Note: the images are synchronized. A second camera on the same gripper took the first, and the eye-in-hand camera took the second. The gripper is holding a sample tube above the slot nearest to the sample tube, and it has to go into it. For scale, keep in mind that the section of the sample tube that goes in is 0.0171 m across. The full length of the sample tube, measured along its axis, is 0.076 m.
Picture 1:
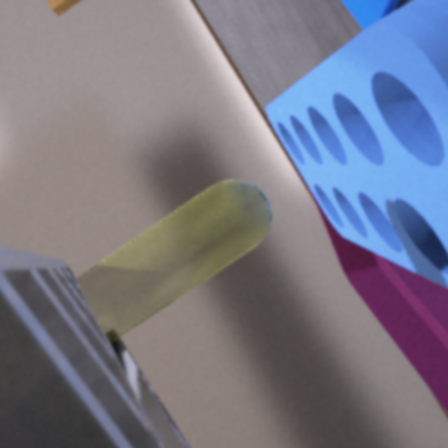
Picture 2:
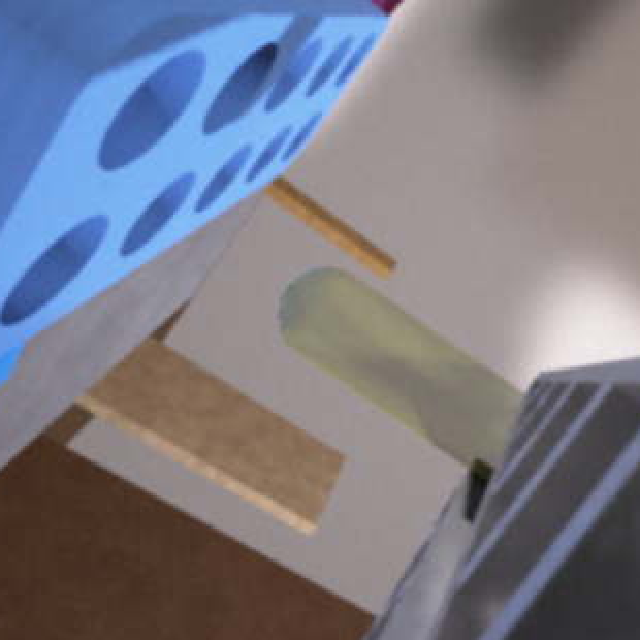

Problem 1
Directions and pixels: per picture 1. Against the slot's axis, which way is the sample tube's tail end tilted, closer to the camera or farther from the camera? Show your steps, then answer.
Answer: If it were straight, the sample tube would be seen about 86° from end-on
It's seen about 77° from end-on
Its tail end leans 86 - 77 = 9° closer to the camera, so its leading end points farther from the camera
So: Closer

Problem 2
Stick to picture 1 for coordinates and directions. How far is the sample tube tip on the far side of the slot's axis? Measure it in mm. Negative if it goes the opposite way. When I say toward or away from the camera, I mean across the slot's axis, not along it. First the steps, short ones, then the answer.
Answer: Picture 1: leading end at [263, 195], slot at [357, 129]
Picture 2: leading end at [288, 288], slot at [159, 213]
Let g be the gap along the axis, d the offset away from picture 1's camera, and s the offset downward in picture 1
s ≈ 3.2 mm
In picture 1 it looks 23.6 mm out along the axis: 0.97 g + 0.26 d = 23.6
In picture 2 it looks -1.9 mm across the axis (down is positive): -0.59 d - 0.81 s = -1.9
Solving: g = 24.6 mm, d = -1.2 mm
So: -1.2

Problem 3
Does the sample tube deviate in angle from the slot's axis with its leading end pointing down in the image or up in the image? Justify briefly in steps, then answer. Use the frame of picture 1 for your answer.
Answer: Leading end at [263, 195]
30 mm back along its center line: [156, 268]
If it were straight, that would be at [150, 256]
The difference has a component of 12.8 px down in the image
At about 4.23 px/mm, that's 12.8 / 4.23 = 3.0 mm
Its tail end leans asin(3.0 / 30) = 6° that way, so its leading end points up in the image
So: Up
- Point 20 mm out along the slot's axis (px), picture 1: [274, 173]
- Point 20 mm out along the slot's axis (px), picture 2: [259, 281]
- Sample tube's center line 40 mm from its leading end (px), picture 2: [468, 410]
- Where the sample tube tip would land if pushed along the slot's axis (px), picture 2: [163, 203]
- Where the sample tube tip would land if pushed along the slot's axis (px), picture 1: [366, 140]
